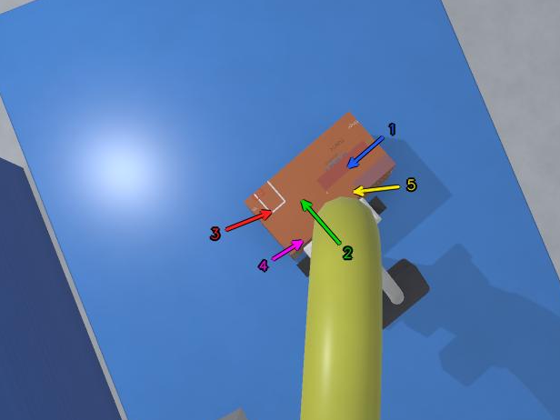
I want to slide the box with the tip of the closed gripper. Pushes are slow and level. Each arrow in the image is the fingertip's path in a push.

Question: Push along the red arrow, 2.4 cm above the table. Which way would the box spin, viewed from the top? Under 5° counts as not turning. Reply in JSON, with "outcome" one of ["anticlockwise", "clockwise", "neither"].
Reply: {"outcome": "neither"}
